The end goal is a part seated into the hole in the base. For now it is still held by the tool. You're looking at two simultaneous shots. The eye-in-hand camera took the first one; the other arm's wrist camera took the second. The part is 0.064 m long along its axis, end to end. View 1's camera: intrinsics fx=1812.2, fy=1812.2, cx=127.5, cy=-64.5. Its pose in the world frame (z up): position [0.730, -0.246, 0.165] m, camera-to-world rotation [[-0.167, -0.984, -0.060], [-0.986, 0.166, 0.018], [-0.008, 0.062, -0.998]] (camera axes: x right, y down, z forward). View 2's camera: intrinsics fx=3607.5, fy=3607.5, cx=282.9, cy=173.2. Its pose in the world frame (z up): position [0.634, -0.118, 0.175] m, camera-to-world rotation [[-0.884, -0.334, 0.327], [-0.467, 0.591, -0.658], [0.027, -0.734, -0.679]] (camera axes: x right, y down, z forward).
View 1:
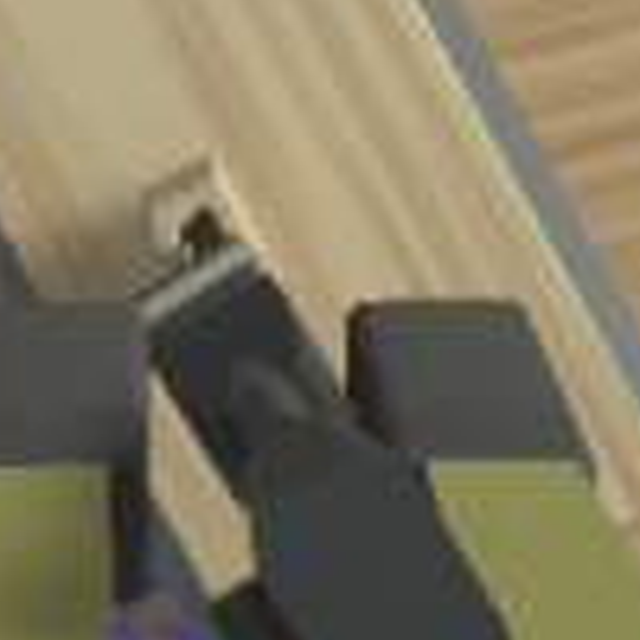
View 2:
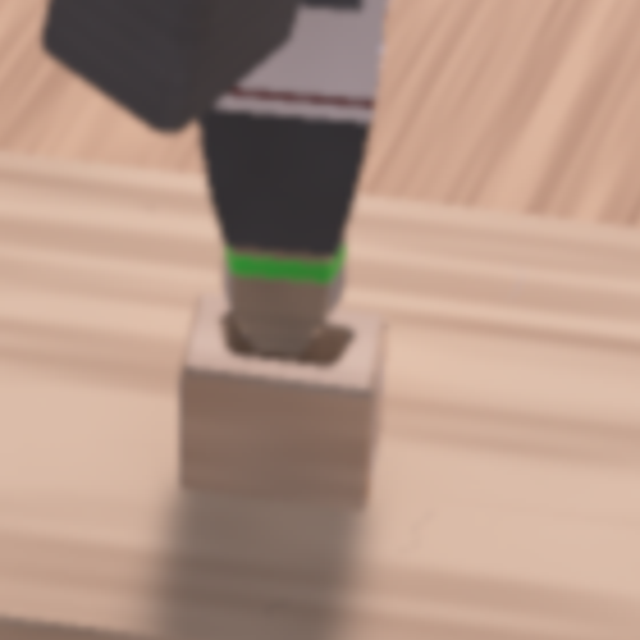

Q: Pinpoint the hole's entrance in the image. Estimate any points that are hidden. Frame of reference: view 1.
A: (213, 258)
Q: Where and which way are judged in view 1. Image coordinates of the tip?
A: (187, 278)
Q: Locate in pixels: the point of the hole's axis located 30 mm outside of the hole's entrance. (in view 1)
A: (233, 381)
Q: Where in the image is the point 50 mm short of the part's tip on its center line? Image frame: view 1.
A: (314, 486)
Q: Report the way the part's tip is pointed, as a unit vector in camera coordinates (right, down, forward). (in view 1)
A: [-0.09, 0.00, 1.00]
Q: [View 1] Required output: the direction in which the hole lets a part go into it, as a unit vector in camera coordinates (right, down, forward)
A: [0.01, -0.06, 1.00]
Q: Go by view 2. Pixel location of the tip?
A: (278, 346)
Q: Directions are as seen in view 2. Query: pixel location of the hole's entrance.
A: (284, 339)
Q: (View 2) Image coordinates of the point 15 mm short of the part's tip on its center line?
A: (289, 125)
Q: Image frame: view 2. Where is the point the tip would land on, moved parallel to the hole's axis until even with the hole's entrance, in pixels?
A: (278, 368)
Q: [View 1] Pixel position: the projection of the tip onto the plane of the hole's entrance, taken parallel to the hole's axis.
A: (186, 272)
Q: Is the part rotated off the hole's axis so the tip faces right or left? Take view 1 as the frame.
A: left
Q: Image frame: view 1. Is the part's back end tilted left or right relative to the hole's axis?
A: right
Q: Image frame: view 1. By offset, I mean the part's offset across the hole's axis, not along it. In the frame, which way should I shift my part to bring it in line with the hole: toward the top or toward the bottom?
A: top
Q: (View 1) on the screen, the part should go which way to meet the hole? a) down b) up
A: b
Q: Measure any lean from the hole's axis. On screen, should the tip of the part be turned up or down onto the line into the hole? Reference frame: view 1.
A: up
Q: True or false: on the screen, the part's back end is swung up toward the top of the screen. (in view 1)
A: True
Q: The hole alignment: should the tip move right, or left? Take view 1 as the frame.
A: right
